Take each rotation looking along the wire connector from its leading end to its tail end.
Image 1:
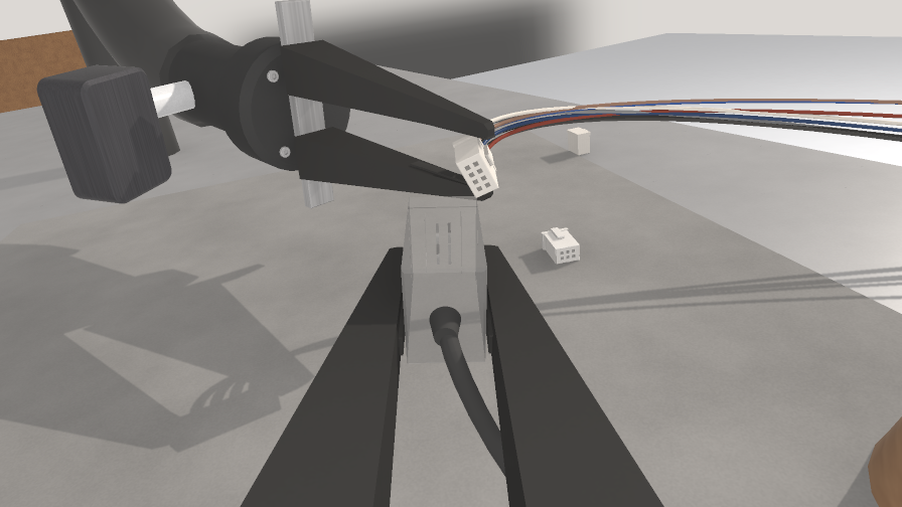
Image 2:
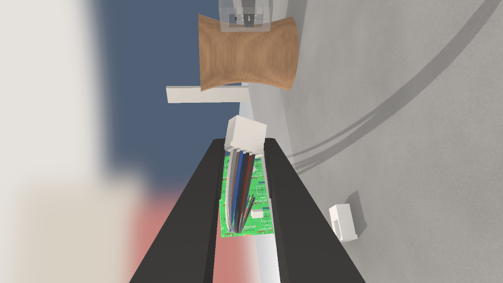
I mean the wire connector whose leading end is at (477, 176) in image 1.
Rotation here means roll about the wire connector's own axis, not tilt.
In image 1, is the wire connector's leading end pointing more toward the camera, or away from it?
toward
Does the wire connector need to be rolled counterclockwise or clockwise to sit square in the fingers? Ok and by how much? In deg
clockwise, 27 degrees
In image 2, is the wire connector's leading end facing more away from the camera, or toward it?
away
